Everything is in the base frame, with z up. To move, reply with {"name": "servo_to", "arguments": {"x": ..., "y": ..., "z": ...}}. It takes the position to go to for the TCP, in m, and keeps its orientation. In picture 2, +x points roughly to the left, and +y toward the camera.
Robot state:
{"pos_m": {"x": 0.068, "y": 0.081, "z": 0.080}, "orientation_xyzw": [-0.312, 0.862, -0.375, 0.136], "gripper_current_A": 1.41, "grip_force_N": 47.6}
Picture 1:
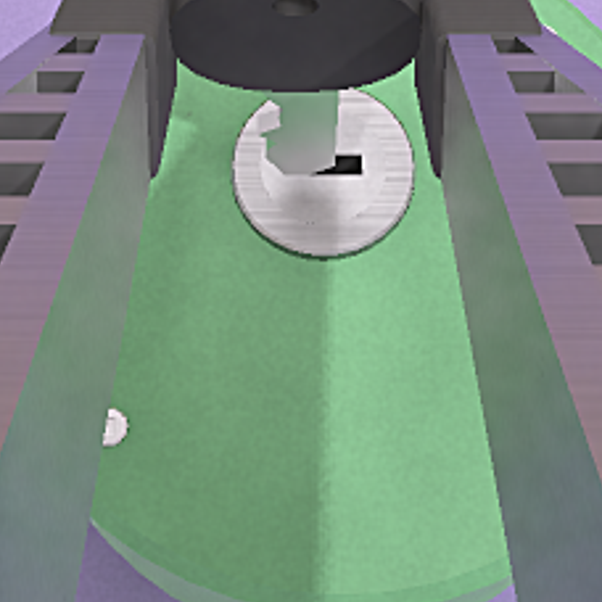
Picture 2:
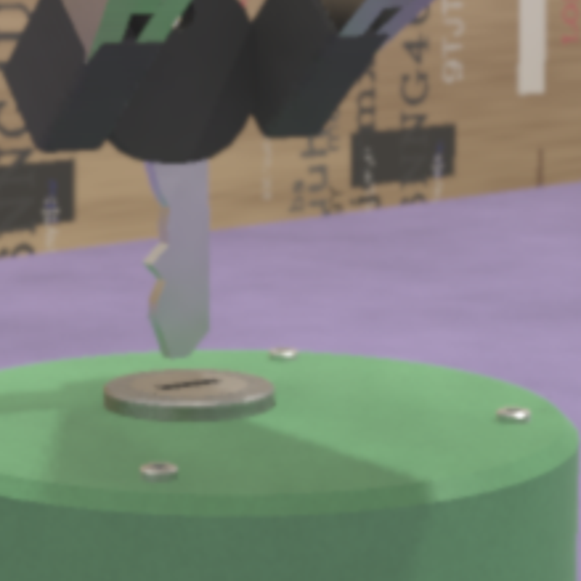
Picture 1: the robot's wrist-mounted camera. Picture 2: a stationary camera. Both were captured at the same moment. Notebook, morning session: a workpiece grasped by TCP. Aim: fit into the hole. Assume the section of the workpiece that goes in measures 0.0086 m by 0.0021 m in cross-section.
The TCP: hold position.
{"name": "servo_to", "arguments": {"x": 0.068, "y": 0.081, "z": 0.080}}
